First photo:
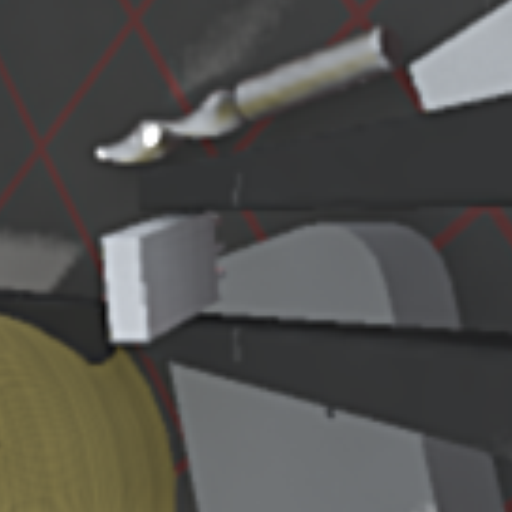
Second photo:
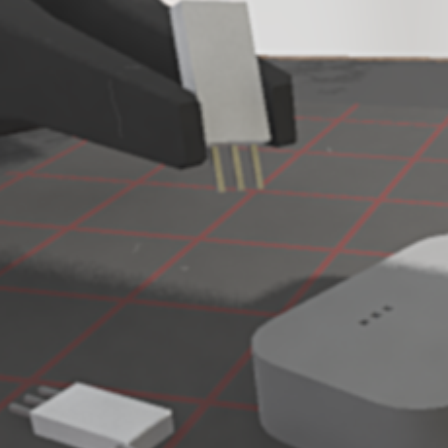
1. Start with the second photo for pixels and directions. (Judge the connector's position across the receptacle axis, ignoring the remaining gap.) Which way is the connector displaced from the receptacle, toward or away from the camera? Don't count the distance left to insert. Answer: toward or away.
toward

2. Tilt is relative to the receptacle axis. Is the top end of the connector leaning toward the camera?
No

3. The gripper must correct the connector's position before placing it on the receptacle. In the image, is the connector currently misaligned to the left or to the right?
To the left

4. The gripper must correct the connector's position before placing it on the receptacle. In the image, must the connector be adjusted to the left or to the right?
To the right

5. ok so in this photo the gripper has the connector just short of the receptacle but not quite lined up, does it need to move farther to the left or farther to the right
farther to the right

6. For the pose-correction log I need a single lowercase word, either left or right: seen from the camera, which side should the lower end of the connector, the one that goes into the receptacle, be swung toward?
left
